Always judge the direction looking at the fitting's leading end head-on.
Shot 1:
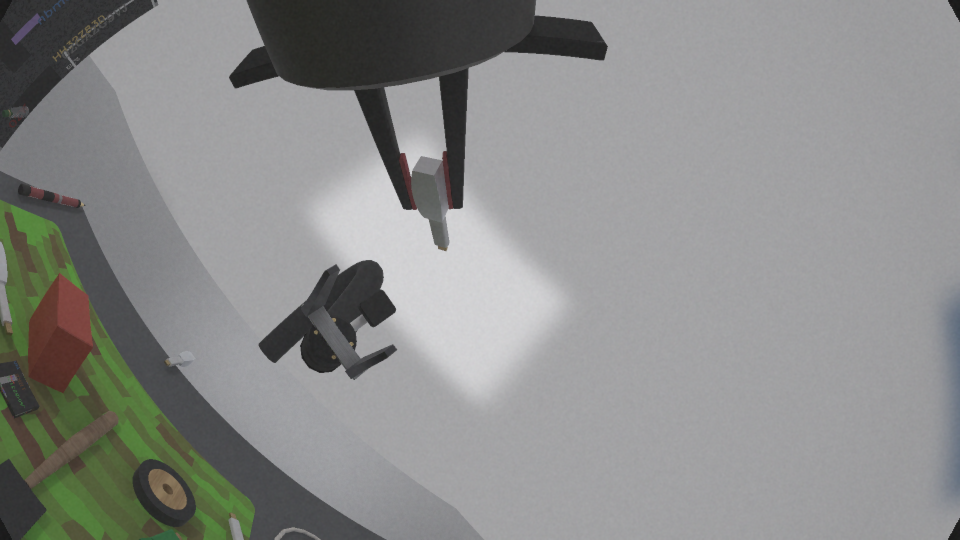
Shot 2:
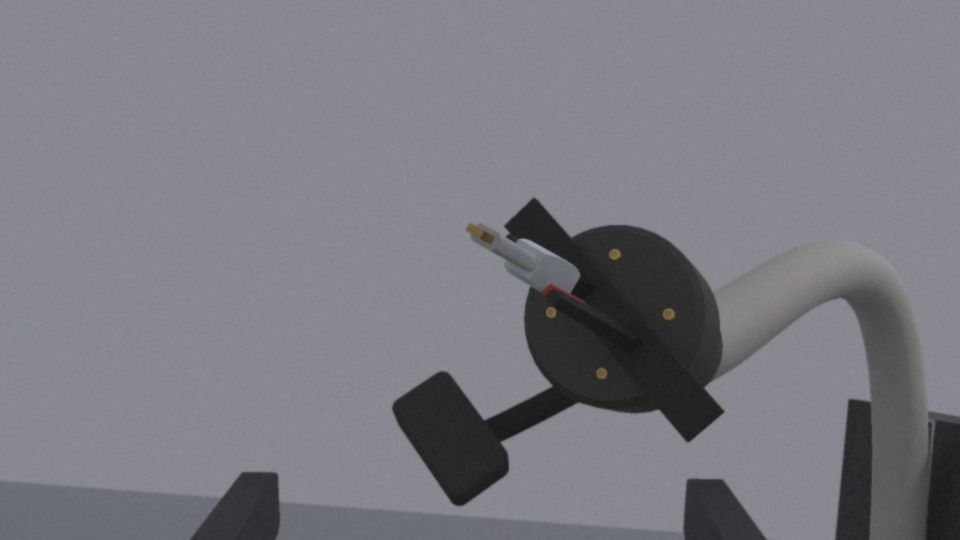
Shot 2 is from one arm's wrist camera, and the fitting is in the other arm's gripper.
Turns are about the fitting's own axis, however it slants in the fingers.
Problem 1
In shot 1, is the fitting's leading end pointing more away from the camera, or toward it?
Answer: away
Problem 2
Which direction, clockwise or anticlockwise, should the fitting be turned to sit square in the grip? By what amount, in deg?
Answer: clockwise, 18°
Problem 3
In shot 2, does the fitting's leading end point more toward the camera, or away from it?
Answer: toward
